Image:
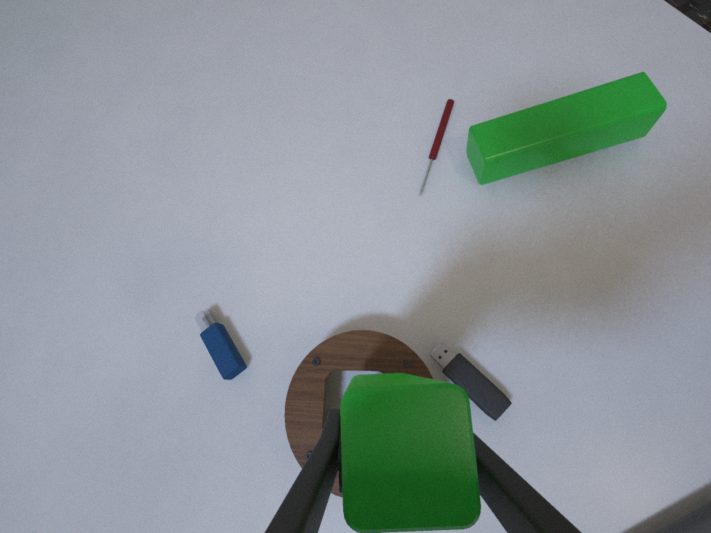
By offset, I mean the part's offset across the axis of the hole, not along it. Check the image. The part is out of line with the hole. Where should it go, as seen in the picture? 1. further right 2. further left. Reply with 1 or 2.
2
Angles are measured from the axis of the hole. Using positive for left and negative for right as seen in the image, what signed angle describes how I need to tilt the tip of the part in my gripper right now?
-11°
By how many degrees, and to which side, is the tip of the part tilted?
11° to the left
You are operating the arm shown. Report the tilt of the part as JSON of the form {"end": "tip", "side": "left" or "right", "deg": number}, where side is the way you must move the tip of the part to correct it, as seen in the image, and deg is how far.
{"end": "tip", "side": "right", "deg": 11}
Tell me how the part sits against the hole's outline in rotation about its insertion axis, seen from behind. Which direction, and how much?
Counterclockwise, 4 degrees
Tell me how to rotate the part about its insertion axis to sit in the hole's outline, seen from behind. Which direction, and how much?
Clockwise, 4 degrees
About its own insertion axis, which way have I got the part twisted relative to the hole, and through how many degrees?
Counterclockwise, through 4 degrees.
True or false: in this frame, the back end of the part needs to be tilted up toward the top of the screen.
True
